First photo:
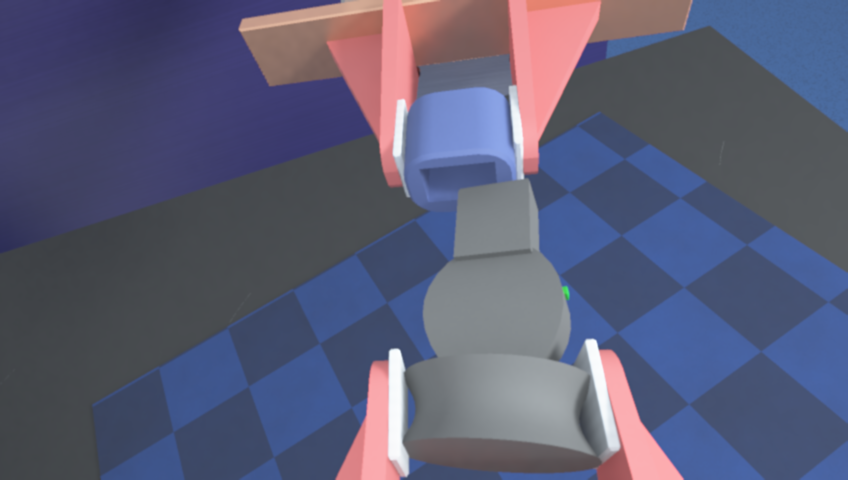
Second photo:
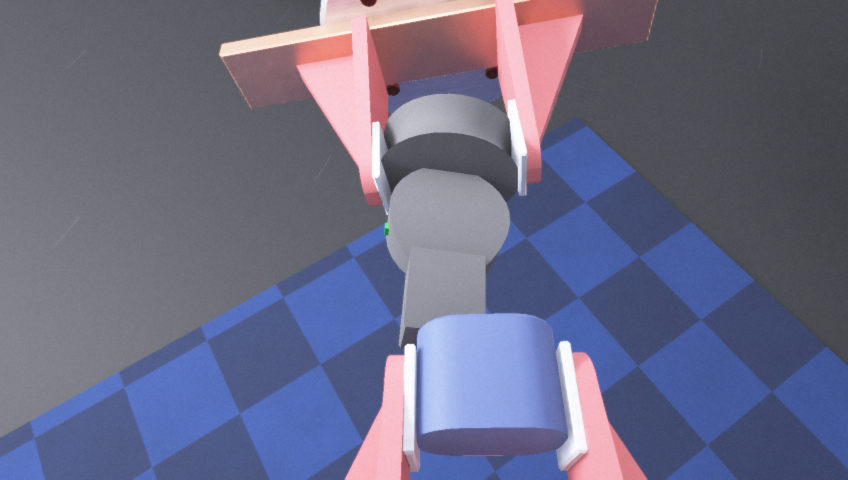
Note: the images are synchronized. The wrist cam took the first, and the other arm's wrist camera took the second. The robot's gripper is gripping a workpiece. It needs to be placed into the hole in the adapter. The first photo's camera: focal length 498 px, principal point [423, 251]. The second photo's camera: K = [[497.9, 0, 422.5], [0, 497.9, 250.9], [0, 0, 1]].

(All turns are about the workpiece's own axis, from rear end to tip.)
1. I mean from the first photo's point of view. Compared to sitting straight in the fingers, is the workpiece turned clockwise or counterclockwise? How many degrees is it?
17° counterclockwise
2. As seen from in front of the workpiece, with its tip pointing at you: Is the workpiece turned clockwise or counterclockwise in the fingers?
clockwise
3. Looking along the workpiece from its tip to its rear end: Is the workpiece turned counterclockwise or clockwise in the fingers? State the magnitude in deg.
17° clockwise
